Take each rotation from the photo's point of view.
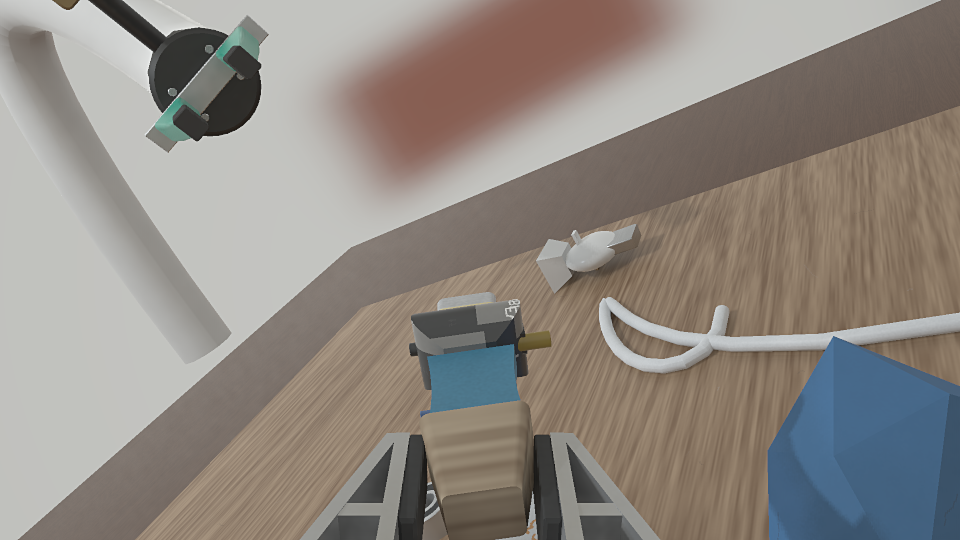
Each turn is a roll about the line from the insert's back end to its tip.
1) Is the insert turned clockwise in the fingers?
no
